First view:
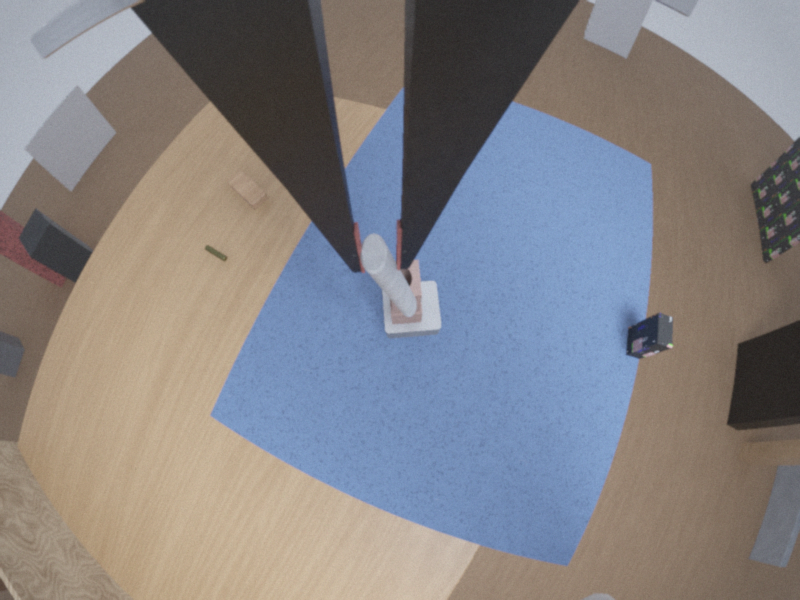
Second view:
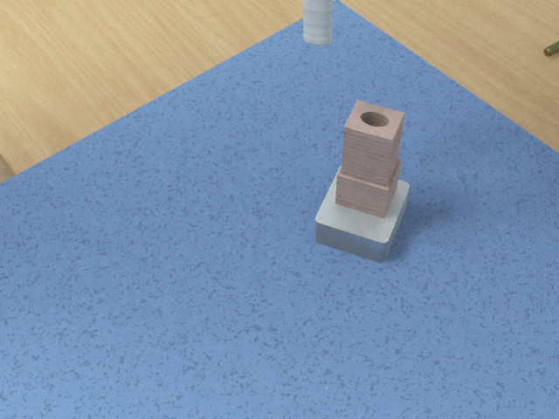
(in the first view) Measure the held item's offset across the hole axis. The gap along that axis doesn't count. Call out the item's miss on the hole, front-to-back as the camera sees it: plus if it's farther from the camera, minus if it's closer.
-35.9 mm
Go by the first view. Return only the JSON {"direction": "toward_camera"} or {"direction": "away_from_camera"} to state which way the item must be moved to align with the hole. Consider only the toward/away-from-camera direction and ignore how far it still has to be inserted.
{"direction": "away_from_camera"}
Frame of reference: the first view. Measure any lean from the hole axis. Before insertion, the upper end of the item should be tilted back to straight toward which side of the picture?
Right
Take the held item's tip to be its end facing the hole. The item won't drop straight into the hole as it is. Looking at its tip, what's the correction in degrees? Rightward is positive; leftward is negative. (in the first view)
-9°
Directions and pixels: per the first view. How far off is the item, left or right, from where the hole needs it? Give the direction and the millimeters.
2.2 mm right
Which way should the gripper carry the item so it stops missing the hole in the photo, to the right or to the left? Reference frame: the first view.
It should carry it to the left.
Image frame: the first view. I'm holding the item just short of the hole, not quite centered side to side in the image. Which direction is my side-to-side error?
Rightward.
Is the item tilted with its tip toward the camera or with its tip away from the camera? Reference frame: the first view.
It's tilted 5° with its tip away from the camera.
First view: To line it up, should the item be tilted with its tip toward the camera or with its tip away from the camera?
Tilt it 5° with its tip toward the camera.
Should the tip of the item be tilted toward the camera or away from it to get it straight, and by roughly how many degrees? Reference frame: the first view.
Toward the camera, 5°
